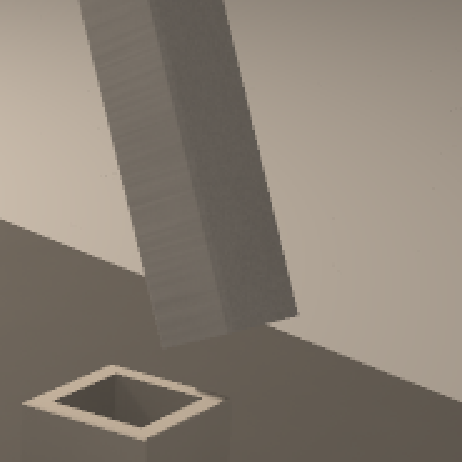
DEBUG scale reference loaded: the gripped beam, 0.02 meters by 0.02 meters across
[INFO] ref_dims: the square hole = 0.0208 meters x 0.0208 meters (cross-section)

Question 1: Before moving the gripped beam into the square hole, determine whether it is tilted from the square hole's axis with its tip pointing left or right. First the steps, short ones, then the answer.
Tip at (230, 332)
50 mm back along its center line: (170, 81)
If it were straight, that would be at (247, 77)
The difference has a component of 76.5 px left
At about 5.3 px/mm, that's 76.5 / 5.3 = 14.4 mm
Its upper end leans asin(14.4 / 50) = 17° that way, so its tip points right
So: Right
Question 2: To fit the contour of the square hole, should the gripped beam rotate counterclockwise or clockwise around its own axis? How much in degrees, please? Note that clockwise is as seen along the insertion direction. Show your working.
Across its tip, its midline runs from (194, 340) to (267, 323)
Matched to the square hole, that would run from (189, 341) to (272, 322)
So it's rolled about 8° clockwise
So: Counterclockwise, 8°
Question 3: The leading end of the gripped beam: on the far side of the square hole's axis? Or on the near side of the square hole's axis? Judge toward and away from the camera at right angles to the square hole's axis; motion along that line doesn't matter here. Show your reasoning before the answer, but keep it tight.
Tip at (230, 332), square hole at (128, 399)
Gap along the axis ≈ 10.4 mm
Pushed straight in, it lands at (226, 382)
Its miss has a component of 22.8 px to the far side
Scale that way ≈ 1.8 px/mm
Offset = 22.8 / 1.8 = 12.7 mm
So: Far side
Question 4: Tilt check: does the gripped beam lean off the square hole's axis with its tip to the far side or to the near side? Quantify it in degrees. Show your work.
If it were straight, the gripped beam would be seen about 71° from end-on
It's seen about 89° from end-on
Its upper end leans 89 - 71 = 18° to the far side, so its tip points to the near side
So: Near side, 18°
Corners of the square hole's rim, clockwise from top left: (52, 401), (115, 373), (203, 398), (141, 427)
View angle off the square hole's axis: 69°
